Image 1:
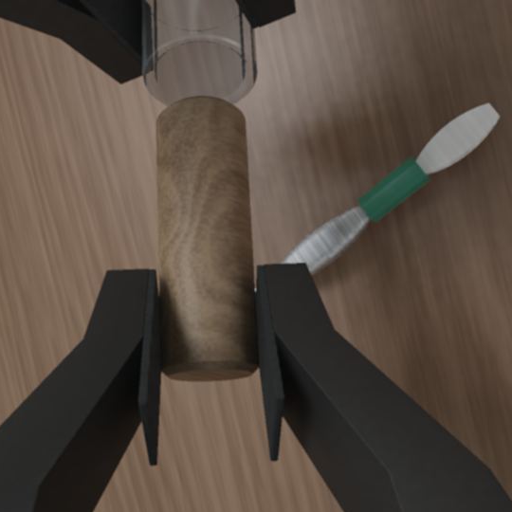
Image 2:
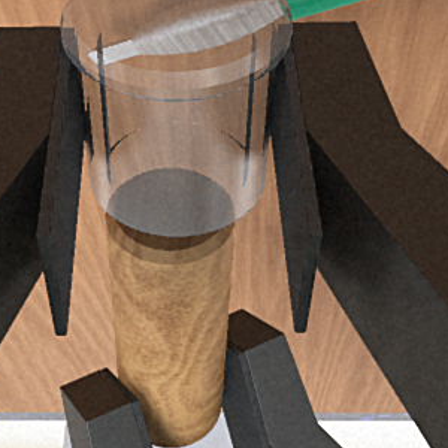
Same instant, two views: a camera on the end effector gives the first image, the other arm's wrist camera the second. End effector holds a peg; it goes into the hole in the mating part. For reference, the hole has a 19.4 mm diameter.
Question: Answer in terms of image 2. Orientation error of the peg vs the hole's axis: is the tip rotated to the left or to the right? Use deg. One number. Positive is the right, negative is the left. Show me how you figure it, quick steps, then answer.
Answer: Tip at (170, 207)
50 mm back along its center line: (170, 390)
If it were straight, that would be at (173, 395)
The difference has a component of 2.9 px to the left
At about 5.41 px/mm, that's 2.9 / 5.41 = 0.5 mm
Its back end leans asin(0.5 / 50) = 1° that way, so its tip points to the right
Answer: 1

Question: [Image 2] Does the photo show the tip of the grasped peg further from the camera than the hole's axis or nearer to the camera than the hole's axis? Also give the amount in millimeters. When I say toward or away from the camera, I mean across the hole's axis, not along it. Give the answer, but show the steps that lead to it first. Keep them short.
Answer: Image 2: tip at (170, 207), hole at (177, 172)
Image 1: tip at (200, 119), hole at (200, 78)
Let g be the gap along the axis, d the offset away from image 2's camera, and s the offset to the right in image 2
s ≈ -1.1 mm
In image 2 it looks 5.1 mm out along the axis: 0.72 g - 0.69 d = 5.1
In image 1 it looks 8.0 mm out along the axis: 0.79 g + 0.55 d - 0.27 s = 8.0
Solving: g = 8.6 mm, d = 1.6 mm
Answer: further, 1.6 mm

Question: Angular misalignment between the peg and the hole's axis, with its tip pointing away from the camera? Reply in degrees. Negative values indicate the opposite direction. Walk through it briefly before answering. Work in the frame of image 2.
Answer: Tip at (170, 207)
50 mm back along its center line: (170, 390)
If it were straight, that would be at (173, 395)
The difference has a component of 5.1 px further from the camera
At about 4.72 px/mm, that's 5.1 / 4.72 = 1.1 mm
Its back end leans asin(1.1 / 50) = 1° that way, so its tip points nearer to the camera
Answer: -1
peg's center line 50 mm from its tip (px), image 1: (209, 349)
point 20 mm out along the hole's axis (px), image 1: (203, 163)
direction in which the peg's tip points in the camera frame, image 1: [-0.04, -0.98, 0.20]
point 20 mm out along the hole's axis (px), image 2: (178, 266)
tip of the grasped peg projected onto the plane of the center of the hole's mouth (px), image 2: (169, 164)
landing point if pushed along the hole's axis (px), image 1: (199, 84)

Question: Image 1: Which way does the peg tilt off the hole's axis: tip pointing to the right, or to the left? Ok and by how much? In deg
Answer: 0°
